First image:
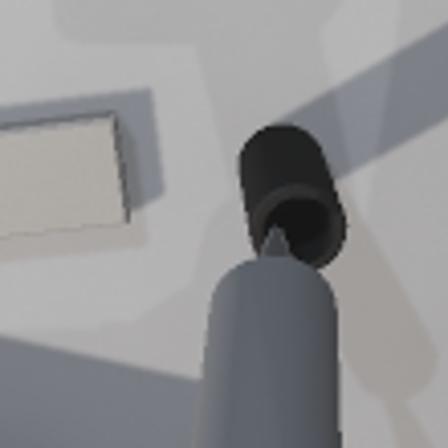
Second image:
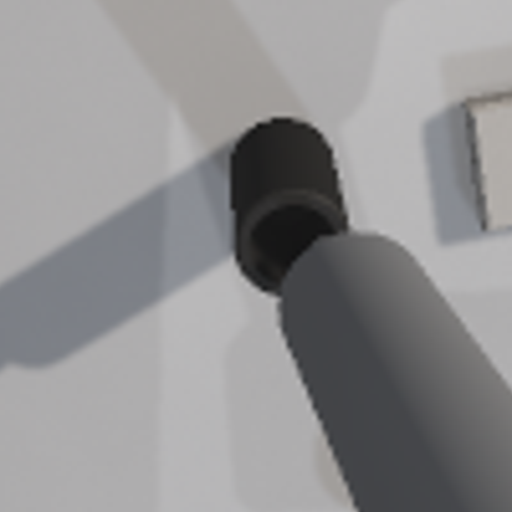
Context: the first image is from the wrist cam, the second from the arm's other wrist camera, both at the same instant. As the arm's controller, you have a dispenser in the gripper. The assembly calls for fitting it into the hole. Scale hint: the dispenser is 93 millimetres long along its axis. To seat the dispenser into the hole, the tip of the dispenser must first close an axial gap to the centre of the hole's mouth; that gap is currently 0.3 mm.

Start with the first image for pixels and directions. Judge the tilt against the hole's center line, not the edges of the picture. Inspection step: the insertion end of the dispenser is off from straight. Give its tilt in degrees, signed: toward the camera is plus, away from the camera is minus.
4°
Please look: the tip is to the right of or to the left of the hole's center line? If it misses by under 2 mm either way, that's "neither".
left
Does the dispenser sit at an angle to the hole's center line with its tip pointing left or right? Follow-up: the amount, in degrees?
7° right
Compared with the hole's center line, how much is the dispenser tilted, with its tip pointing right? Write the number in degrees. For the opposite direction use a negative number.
7
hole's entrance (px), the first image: [298, 231]
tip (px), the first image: [276, 232]
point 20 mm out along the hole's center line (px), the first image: [317, 305]
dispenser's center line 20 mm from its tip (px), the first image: [272, 321]
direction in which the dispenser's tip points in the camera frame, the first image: [0.19, -0.44, 0.87]
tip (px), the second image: [320, 245]
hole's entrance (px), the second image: [293, 246]
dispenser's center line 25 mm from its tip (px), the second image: [369, 331]
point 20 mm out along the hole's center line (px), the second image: [305, 333]
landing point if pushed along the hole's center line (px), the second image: [320, 244]
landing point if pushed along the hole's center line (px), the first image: [276, 231]
